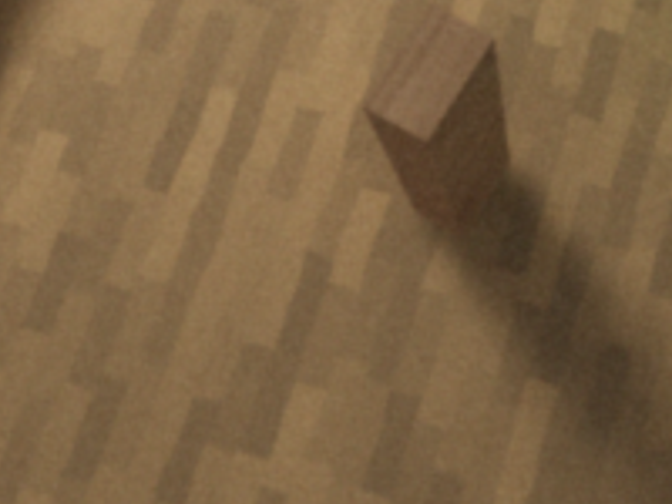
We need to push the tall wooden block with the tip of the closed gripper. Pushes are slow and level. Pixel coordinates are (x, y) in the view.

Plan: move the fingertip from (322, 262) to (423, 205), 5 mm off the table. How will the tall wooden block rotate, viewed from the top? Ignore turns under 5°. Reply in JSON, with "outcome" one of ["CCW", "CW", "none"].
{"outcome": "none"}
